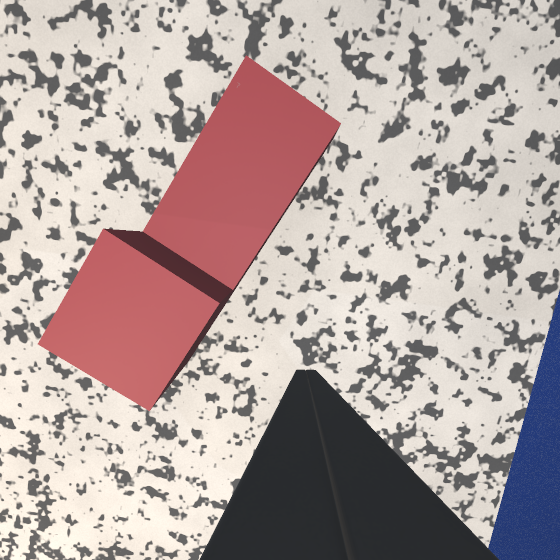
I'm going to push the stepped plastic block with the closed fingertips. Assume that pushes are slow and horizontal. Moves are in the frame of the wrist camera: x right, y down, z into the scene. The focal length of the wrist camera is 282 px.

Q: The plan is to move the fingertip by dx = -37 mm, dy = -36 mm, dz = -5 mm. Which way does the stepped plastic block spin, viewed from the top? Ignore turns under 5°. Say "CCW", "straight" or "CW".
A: straight
